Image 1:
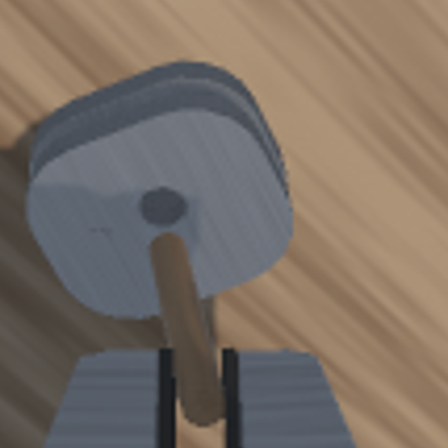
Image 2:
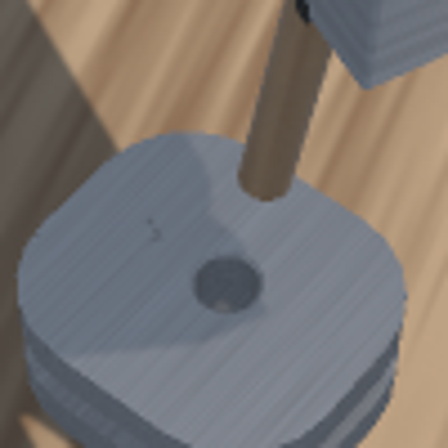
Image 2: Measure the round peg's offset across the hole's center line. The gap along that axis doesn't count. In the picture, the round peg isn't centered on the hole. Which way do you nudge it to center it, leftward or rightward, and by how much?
Leftward, 2.7 mm
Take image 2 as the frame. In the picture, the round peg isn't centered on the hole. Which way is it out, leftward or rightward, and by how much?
Rightward, 2.7 mm
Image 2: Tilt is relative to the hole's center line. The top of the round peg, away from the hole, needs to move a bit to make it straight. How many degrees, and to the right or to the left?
8° to the left
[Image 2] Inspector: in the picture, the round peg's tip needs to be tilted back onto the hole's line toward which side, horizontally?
Right
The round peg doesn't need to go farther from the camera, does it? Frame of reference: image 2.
No, it doesn't.
